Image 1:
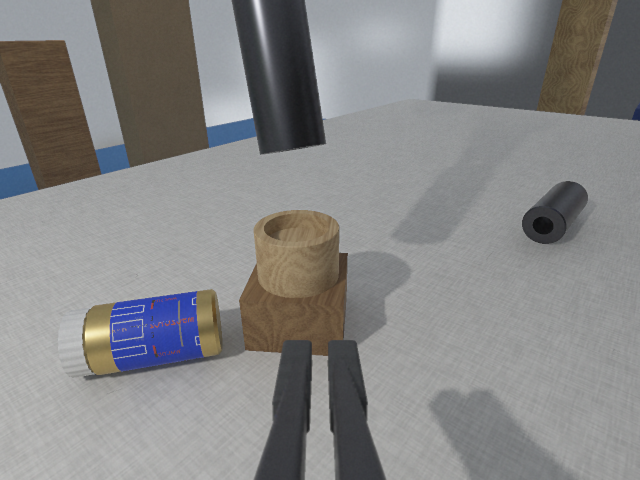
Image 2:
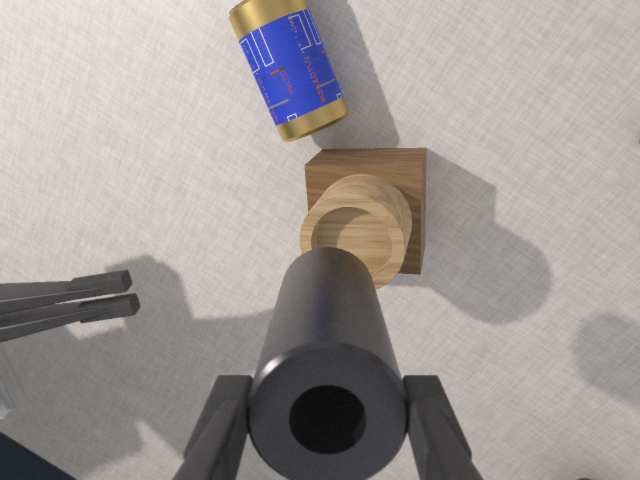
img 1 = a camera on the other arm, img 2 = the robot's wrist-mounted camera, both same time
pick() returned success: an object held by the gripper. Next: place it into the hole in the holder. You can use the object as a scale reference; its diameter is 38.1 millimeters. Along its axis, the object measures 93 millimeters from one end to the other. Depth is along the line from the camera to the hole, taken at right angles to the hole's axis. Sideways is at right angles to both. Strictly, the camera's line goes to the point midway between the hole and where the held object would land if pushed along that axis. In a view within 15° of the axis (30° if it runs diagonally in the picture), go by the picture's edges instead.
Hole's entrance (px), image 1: (296, 226)
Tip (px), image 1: (293, 149)
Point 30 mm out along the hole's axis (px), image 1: (294, 180)
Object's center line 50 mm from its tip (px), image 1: (277, 55)
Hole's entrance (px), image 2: (350, 246)
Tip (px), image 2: (327, 292)
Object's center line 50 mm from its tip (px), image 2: (327, 343)
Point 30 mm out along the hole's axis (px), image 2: (337, 272)
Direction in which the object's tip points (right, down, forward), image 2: [0.00, -0.23, 0.97]
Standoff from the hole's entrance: 4.8 cm
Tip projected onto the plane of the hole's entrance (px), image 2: (351, 245)
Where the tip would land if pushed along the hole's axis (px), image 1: (296, 226)

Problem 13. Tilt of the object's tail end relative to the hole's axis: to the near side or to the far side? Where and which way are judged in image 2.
Near side

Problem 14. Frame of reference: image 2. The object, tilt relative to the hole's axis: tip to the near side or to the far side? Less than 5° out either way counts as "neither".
Far side

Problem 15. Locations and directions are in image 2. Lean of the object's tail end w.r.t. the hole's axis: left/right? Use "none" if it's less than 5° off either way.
Right

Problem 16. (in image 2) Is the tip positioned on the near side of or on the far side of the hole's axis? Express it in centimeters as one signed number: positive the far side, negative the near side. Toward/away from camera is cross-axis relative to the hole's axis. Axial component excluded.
0.0

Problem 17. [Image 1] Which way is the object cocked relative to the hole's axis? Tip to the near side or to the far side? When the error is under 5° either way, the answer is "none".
Near side

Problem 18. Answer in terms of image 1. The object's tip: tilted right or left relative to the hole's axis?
Right

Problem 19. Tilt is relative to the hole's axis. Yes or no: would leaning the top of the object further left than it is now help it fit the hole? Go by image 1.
no
